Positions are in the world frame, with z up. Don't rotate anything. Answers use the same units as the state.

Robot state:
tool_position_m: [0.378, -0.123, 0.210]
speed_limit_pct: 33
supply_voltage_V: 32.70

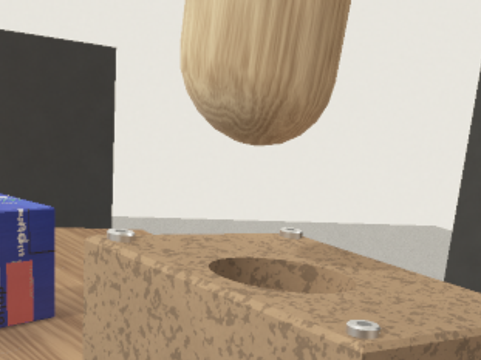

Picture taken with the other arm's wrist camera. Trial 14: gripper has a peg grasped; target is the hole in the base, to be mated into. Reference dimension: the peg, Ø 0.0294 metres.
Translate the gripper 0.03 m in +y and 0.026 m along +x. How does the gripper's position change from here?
[0.026, 0.030, 0.000]
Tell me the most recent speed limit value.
33%
